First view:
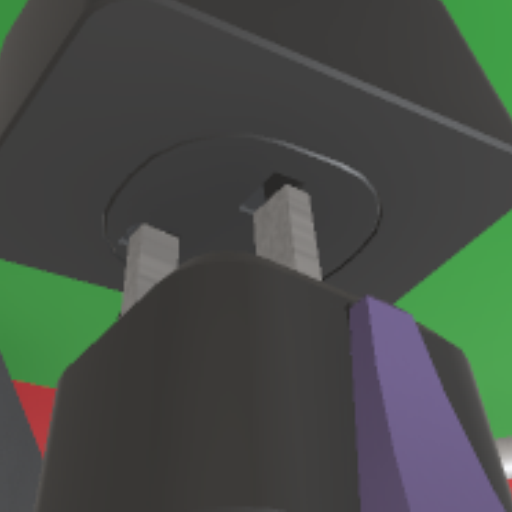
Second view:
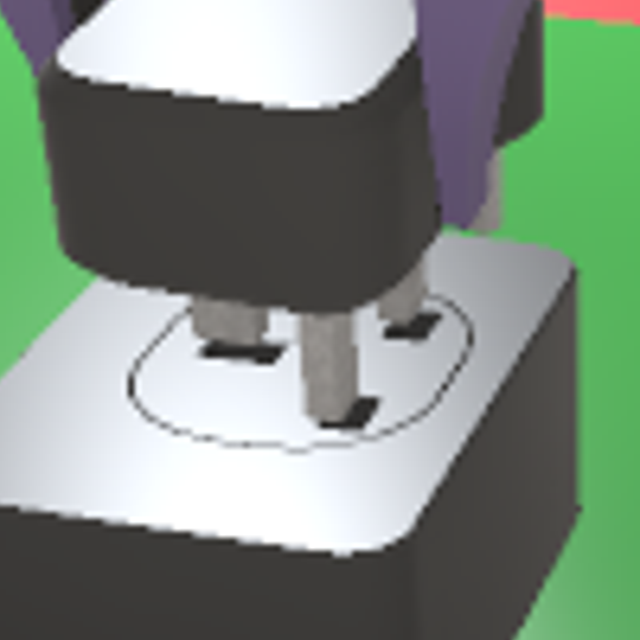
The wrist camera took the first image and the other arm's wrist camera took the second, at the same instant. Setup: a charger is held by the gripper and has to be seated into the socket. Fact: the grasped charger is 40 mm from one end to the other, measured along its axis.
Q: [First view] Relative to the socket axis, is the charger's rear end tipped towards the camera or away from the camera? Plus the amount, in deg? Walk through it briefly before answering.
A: Leading end at (250, 227)
30 mm back along its center line: (267, 506)
If it were straight, that would be at (285, 508)
The difference has a component of 3.1 px towards the camera
At about 3.74 px/mm, that's 3.1 / 3.74 = 0.8 mm
Its rear end leans asin(0.8 / 30) = 2° that way, so its leading end points away from the camera
Answer: 2 degrees towards
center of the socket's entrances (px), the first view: (243, 224)
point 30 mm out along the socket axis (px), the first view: (275, 496)
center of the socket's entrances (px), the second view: (303, 357)
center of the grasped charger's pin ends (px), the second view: (291, 345)
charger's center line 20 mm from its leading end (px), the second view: (277, 190)
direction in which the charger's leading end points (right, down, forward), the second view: [0.00, 0.79, 0.62]
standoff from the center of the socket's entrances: 1.3 mm
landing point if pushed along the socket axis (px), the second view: (292, 355)
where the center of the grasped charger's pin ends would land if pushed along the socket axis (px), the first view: (249, 219)

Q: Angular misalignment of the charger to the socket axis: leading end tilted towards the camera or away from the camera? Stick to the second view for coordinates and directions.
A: away

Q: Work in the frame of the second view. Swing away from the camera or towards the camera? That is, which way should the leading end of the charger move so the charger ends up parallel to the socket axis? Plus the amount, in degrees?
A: 4 degrees towards
